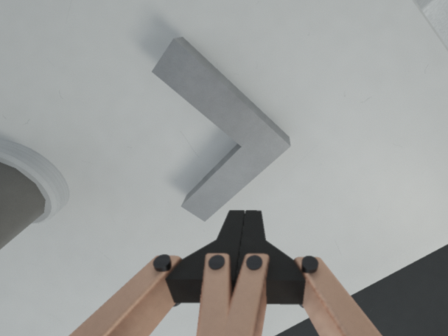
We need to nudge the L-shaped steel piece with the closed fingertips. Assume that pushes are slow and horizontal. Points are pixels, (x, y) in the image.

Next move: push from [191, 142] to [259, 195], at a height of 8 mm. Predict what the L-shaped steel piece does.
It slides, and turns counterclockwise by about 30° (seen from above).
